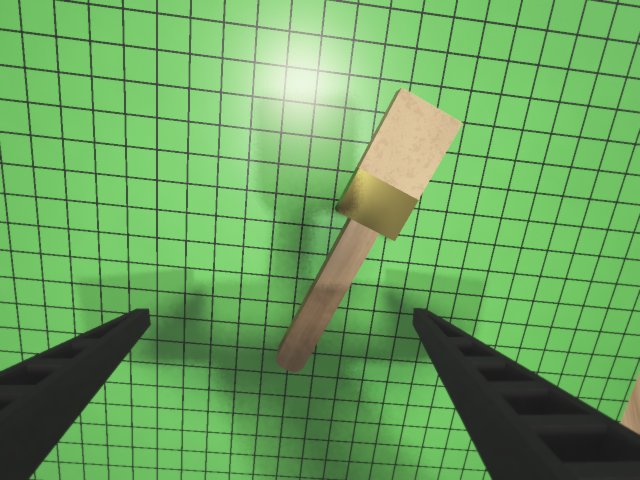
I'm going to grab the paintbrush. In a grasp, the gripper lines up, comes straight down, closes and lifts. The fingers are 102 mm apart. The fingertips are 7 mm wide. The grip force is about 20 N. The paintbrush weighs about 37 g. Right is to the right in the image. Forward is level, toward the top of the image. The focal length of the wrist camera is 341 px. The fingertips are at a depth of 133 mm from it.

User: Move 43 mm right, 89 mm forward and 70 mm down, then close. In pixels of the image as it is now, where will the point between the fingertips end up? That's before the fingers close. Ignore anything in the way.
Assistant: (370, 99)

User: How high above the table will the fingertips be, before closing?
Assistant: 5 mm

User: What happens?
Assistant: It slips out as the fingers close.

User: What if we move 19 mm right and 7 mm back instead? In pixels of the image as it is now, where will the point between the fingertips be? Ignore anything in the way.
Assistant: (331, 331)

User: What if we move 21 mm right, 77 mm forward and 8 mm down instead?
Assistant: (336, 108)

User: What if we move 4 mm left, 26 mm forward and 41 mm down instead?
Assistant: (278, 228)
